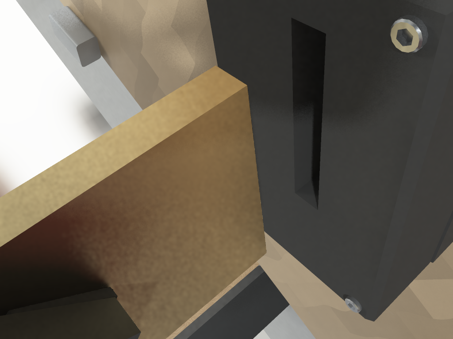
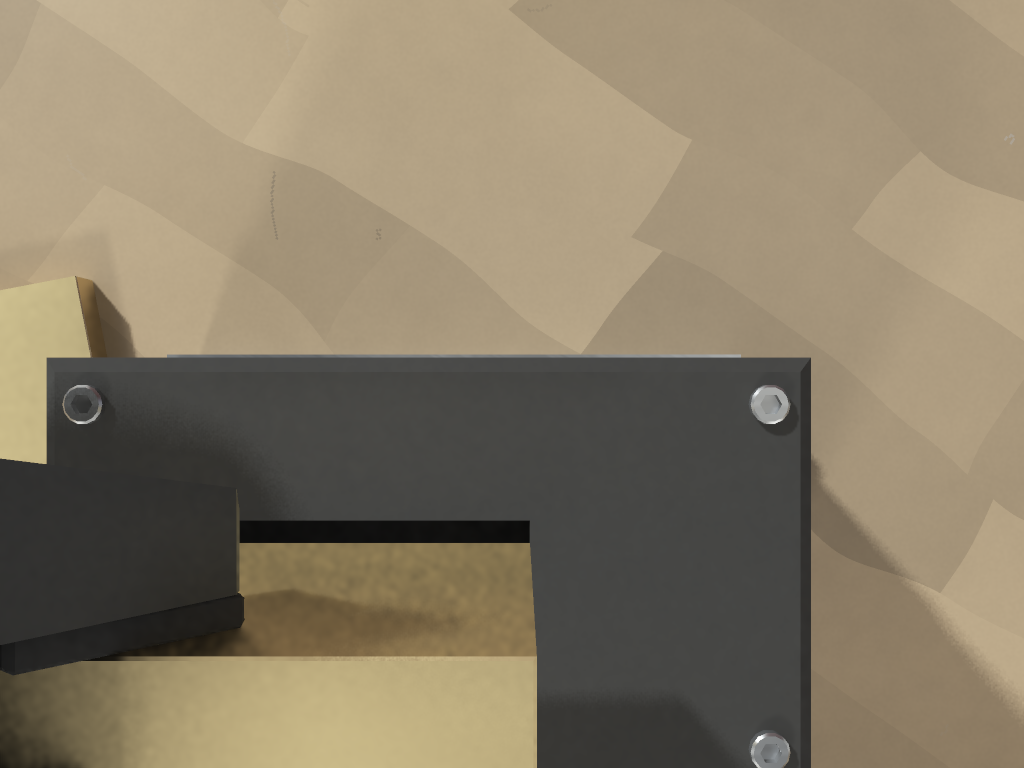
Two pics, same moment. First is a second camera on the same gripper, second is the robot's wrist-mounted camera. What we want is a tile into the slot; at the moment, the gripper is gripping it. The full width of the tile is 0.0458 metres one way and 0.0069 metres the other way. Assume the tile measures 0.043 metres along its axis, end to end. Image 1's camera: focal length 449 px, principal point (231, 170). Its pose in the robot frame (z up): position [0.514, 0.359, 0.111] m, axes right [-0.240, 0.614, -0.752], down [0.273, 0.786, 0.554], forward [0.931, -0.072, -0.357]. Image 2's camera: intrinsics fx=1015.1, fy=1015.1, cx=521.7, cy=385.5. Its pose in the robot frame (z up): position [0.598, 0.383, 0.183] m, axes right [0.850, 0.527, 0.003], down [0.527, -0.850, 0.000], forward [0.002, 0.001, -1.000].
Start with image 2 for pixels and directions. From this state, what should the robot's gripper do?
It's lined up and straight, so slide it straight in.
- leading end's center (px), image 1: (246, 176)
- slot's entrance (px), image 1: (306, 130)
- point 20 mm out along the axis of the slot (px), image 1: (229, 189)
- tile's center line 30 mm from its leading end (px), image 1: (105, 282)
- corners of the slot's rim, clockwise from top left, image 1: (291, 17), (326, 33), (317, 210), (294, 192)
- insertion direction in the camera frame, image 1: [0.75, -0.55, 0.36]
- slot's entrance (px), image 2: (332, 551)
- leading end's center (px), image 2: (303, 577)
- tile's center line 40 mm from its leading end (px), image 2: (165, 699)
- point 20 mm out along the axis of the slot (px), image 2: (294, 585)
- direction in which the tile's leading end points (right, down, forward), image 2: [0.00, 0.00, 1.00]
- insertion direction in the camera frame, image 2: [0.00, 0.00, 1.00]
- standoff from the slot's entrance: 15.8 mm
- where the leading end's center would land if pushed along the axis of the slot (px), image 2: (332, 551)
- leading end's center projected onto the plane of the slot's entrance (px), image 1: (306, 130)

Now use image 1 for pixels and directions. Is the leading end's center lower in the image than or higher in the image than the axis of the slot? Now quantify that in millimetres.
0.0 mm
